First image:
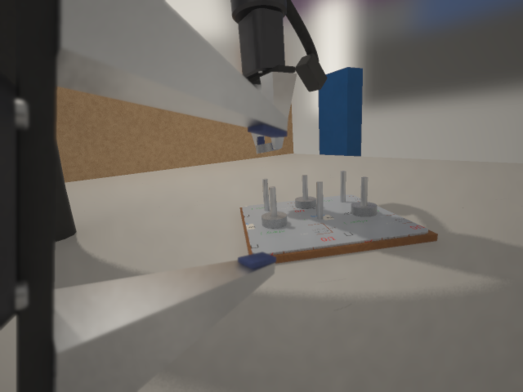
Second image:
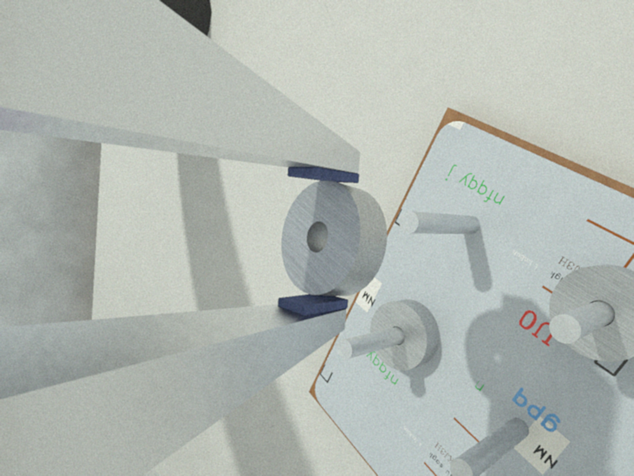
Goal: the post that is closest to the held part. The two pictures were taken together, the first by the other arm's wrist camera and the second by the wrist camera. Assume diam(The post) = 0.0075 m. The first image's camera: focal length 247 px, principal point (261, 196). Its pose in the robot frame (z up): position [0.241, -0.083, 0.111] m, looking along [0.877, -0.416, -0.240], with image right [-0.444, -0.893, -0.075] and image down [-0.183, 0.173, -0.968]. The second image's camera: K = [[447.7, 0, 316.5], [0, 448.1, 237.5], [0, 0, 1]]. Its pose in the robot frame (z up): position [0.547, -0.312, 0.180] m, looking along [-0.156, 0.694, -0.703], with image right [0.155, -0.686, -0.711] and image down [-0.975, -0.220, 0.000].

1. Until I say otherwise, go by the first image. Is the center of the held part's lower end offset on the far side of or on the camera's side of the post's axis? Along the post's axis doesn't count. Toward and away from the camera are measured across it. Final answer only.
Camera's side
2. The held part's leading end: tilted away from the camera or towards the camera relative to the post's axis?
Towards
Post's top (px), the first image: (264, 179)
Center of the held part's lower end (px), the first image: (267, 151)
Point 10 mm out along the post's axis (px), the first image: (264, 171)
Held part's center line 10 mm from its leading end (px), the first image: (266, 144)
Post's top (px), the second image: (408, 222)
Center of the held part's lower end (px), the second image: (344, 241)
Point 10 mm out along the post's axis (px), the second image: (390, 221)
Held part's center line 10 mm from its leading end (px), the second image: (317, 236)
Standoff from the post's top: 36 mm
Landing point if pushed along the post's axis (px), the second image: (417, 240)
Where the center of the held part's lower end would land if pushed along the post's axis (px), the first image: (269, 179)
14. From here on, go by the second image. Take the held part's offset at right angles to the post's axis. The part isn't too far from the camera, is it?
No, it isn't.
